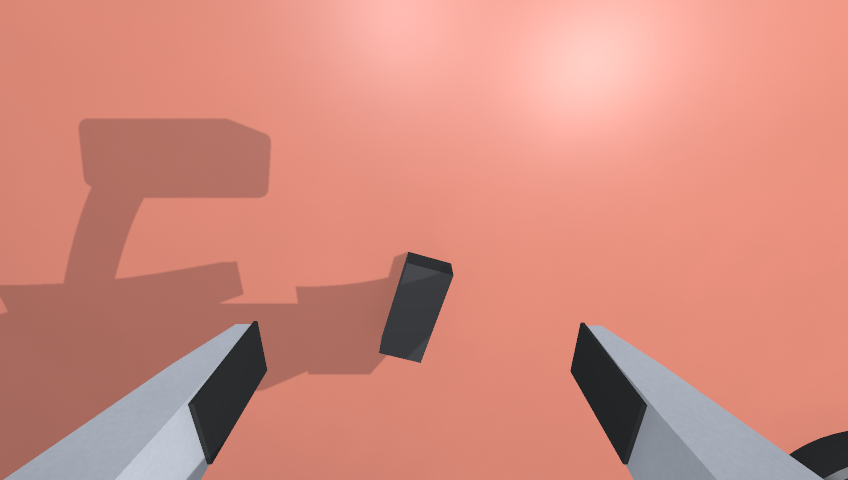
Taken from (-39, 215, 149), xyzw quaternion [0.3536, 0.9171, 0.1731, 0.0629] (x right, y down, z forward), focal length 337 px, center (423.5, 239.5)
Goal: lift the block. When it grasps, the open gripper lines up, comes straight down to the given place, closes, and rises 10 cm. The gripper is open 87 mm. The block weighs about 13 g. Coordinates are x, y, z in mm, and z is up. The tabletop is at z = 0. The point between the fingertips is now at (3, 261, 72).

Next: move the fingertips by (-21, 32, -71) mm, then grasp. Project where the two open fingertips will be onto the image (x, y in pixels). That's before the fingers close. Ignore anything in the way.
(406, 267) and (585, 268)

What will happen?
A finger hits the block on the way in.

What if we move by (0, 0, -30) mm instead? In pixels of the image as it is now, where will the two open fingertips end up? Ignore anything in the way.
(299, 291) and (539, 292)

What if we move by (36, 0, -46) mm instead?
(257, 322) and (459, 323)

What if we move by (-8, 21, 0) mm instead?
(338, 374) and (637, 375)
